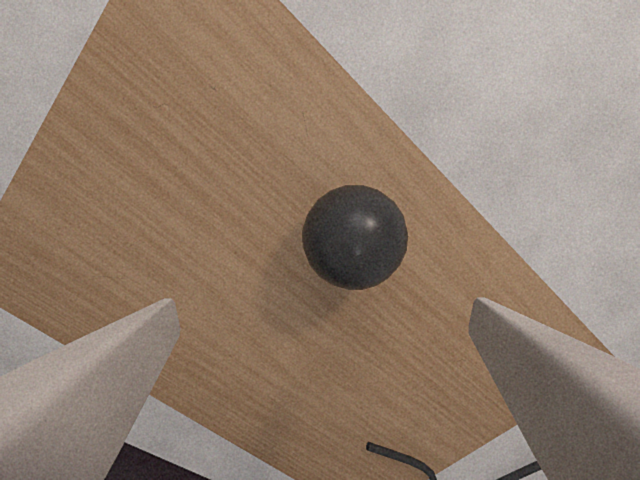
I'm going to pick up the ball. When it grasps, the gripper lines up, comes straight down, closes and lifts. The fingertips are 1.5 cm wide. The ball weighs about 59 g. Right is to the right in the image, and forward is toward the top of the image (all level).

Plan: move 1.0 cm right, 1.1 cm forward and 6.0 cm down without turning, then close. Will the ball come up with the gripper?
Yes

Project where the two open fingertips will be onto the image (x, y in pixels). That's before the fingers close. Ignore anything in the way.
(242, 232) and (443, 231)

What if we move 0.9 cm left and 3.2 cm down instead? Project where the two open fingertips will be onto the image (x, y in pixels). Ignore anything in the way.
(188, 275) and (420, 274)
